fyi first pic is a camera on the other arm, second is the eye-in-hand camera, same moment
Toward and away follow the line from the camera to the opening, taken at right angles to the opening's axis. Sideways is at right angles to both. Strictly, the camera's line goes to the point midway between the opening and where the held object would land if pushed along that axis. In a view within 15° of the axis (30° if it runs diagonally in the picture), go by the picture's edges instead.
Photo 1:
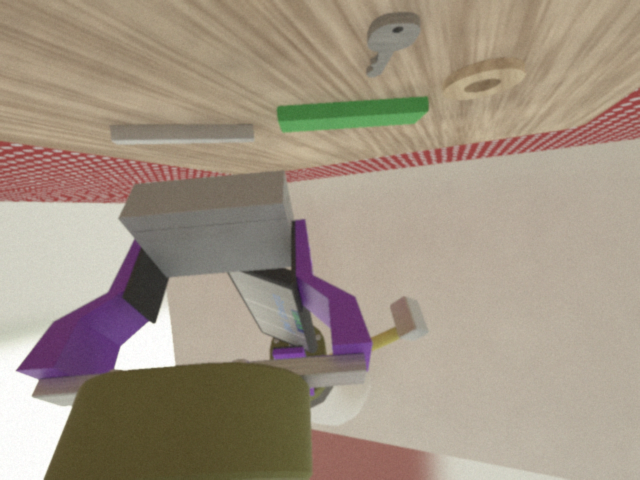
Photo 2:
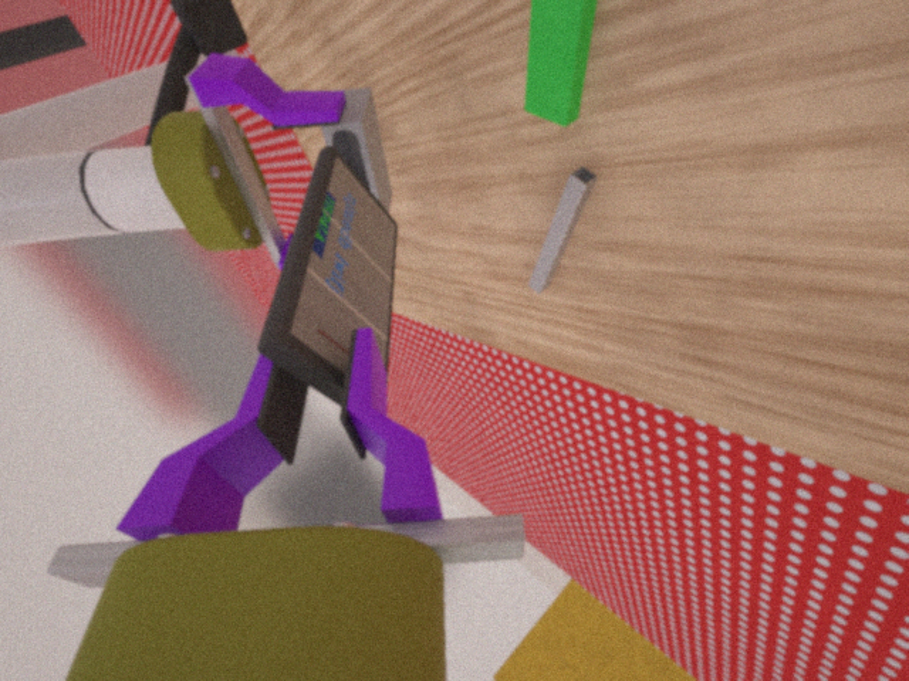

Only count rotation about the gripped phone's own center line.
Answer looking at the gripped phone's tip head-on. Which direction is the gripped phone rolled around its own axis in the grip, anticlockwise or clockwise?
Clockwise

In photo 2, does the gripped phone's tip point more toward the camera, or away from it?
Away
